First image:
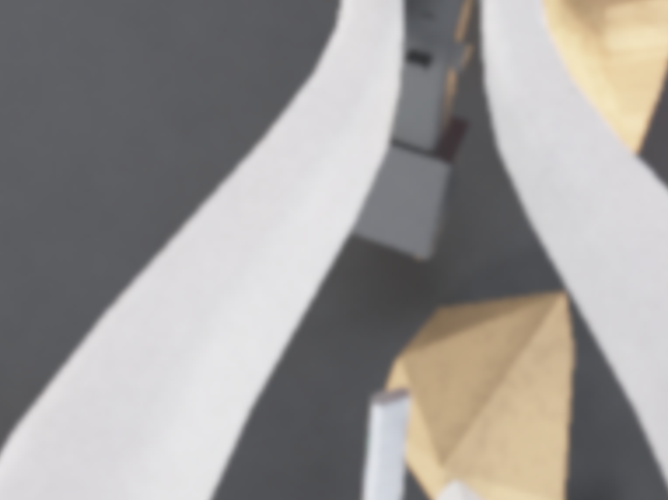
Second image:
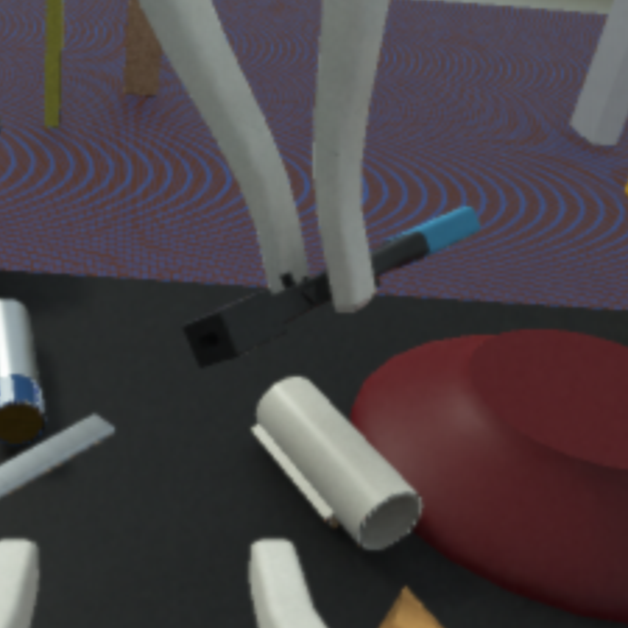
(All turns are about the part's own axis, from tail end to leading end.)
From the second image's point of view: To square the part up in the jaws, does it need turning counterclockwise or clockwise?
clockwise
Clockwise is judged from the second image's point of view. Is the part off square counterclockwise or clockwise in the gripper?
counterclockwise
